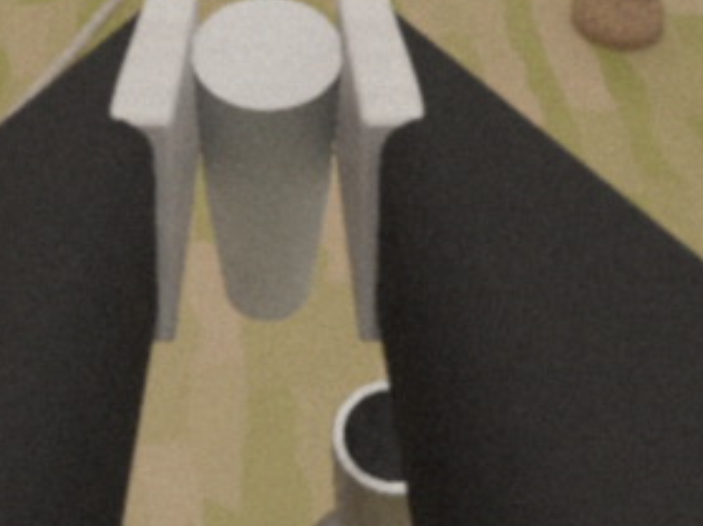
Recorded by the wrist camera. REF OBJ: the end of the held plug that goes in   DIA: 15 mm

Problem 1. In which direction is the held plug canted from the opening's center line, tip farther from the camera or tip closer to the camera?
Farther
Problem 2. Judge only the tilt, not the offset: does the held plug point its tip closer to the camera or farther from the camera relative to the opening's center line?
Farther
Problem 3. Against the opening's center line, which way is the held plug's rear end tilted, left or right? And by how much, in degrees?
Right, 3°
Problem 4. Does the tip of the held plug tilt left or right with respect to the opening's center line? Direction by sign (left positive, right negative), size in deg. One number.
3
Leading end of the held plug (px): (267, 283)
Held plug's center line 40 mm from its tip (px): (267, 82)
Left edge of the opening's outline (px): (342, 435)
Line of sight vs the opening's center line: 29°
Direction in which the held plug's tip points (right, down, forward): [0.00, 0.71, 0.71]
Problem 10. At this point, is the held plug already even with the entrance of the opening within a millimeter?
No
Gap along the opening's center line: 38.2 mm
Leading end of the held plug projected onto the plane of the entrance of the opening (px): (281, 435)
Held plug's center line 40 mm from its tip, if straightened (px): (246, 67)
